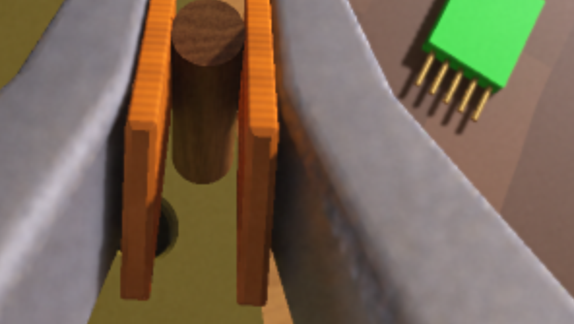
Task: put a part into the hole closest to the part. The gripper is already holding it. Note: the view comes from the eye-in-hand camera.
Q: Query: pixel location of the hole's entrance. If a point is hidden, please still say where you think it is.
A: [142, 226]
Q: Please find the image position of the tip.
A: [202, 155]
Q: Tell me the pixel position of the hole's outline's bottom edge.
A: [141, 259]
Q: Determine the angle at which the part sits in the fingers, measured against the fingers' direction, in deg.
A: 43°
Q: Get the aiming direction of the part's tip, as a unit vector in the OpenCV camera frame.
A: [-0.03, 0.44, 0.90]
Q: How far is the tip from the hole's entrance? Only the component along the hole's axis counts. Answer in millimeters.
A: 40 mm
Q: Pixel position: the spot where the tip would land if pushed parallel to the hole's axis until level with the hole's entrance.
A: [124, 242]
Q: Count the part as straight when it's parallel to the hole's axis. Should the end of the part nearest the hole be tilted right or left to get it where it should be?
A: left
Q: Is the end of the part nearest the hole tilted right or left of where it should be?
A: right
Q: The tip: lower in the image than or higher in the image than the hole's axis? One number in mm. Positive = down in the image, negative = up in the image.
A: 2
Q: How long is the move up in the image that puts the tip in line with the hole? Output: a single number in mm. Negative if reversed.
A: 2
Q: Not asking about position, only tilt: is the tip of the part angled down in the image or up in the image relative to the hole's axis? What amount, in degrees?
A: Down, 4°
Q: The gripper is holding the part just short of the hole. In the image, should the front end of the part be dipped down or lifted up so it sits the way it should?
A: up
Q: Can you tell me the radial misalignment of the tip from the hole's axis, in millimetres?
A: 3 mm
